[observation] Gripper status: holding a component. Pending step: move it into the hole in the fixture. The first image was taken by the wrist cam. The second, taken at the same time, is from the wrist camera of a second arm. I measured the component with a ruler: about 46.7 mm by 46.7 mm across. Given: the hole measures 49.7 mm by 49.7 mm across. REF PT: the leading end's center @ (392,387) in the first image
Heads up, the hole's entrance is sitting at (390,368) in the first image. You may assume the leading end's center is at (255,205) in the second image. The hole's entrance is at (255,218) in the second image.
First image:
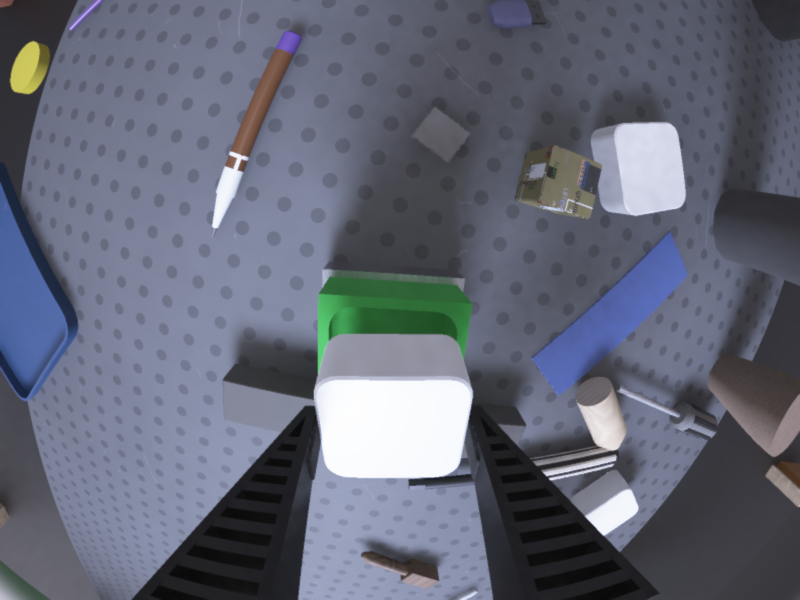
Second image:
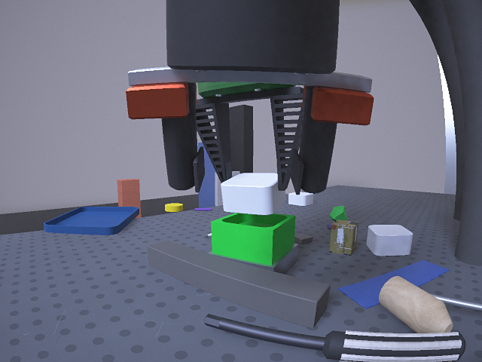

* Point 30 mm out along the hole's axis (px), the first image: (392,410)
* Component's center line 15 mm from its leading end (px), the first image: (392,415)
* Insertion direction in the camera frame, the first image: [-0.04, -0.28, 0.96]
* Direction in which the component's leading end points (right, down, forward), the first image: [-0.03, -0.44, 0.90]
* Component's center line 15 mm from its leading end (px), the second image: (254,189)
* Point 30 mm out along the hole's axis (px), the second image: (255,185)
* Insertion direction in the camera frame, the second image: [0.00, 1.00, 0.08]
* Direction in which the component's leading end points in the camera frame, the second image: [0.08, 0.97, 0.23]
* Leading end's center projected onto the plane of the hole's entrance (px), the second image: (255,218)
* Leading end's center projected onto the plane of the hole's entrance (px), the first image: (391,371)
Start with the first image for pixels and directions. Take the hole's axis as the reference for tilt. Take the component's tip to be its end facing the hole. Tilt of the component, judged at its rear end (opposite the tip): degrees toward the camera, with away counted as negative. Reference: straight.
-10°
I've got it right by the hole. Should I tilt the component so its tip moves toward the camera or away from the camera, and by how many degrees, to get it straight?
Tip away from the camera, 10°
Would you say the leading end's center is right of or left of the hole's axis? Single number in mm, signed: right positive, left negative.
0.2
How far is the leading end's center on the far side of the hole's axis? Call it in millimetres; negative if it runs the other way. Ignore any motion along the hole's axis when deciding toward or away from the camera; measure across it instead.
1.1
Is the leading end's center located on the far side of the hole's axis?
Yes
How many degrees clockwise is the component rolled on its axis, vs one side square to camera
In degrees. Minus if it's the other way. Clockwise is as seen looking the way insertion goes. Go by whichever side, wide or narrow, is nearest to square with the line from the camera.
1
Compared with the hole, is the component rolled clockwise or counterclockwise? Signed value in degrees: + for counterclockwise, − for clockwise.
4
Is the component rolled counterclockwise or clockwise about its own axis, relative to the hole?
Counterclockwise
